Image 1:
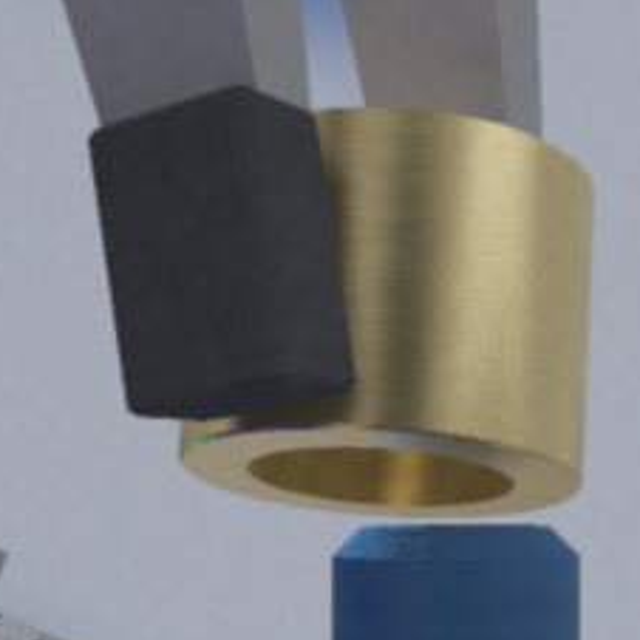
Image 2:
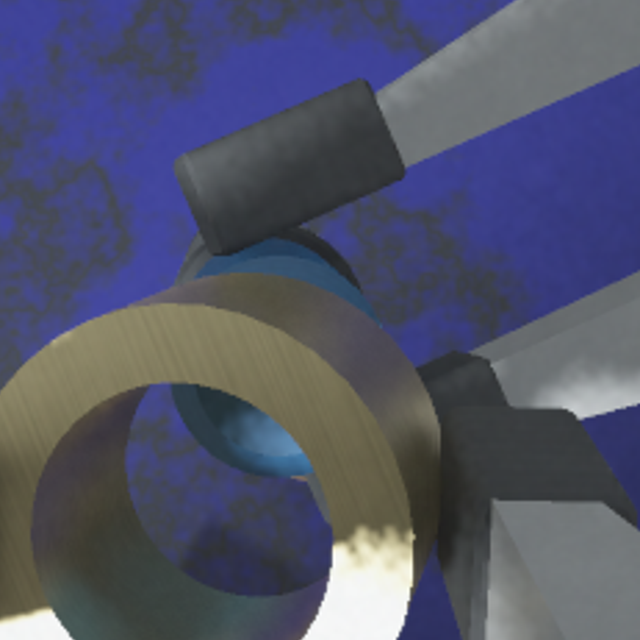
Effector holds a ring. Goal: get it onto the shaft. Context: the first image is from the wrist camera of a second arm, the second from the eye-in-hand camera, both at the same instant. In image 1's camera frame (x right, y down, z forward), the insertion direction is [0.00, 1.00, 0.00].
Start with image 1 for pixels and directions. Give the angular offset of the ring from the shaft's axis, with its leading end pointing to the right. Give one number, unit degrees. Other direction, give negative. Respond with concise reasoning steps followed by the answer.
Leading end at [381, 478]
20 mm back along its center line: [398, 214]
If it were straight, that would be at [380, 199]
The difference has a component of 17.1 px to the right
At about 13.76 px/mm, that's 17.1 / 13.76 = 1.2 mm
Its back end leans asin(1.2 / 20) = 3° that way, so its leading end points to the left
Answer: -3
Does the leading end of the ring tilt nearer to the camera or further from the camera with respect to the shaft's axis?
Nearer
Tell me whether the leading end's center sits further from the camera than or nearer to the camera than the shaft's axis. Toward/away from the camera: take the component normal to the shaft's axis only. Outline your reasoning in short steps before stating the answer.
Leading end at [381, 478], shaft at [455, 525]
Gap along the axis ≈ 3.2 mm
Pushed straight on, it lands at [381, 524]
Its miss has a component of 1.6 px further from the camera
Scale that way ≈ 0.33 px/mm
Offset = 1.6 / 0.33 = 4.8 mm
Answer: Further
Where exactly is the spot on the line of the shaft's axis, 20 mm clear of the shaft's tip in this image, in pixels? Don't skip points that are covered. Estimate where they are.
[455, 234]
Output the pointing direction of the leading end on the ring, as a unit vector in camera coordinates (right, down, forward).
[-0.06, 0.98, -0.21]
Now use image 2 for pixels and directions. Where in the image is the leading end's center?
[250, 467]
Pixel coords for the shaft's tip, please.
[279, 369]
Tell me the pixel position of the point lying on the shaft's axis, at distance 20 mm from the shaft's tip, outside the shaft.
[289, 405]
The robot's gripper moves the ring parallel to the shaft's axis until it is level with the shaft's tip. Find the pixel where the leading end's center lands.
[250, 459]
